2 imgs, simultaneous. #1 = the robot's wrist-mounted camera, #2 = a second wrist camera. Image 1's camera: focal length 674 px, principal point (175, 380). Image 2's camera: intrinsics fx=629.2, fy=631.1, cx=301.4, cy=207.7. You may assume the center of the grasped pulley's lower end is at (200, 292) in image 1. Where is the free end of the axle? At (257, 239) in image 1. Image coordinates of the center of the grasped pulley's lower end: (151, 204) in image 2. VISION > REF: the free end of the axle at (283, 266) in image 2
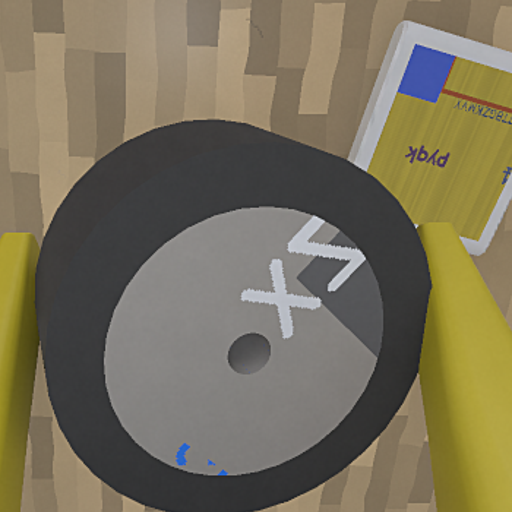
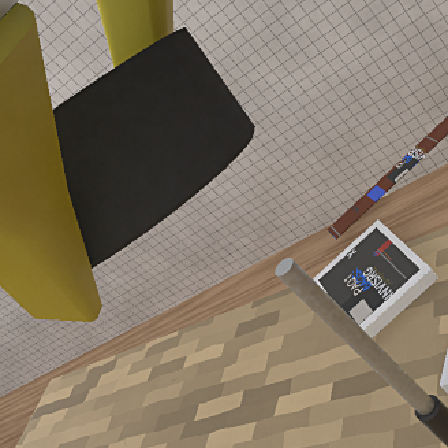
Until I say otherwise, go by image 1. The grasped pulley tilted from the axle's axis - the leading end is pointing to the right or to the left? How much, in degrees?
Left, 13 deg
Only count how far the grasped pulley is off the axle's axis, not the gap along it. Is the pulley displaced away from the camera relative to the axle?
No
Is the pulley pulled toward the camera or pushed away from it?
pulled
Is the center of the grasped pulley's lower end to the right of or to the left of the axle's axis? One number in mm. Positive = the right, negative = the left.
-10
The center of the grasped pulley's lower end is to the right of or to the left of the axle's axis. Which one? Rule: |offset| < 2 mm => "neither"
Left
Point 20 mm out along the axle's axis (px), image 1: (270, 276)
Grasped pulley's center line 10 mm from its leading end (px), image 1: (222, 320)
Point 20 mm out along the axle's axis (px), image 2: (218, 202)
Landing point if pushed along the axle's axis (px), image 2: (268, 310)
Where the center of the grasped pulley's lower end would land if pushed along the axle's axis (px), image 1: (195, 230)
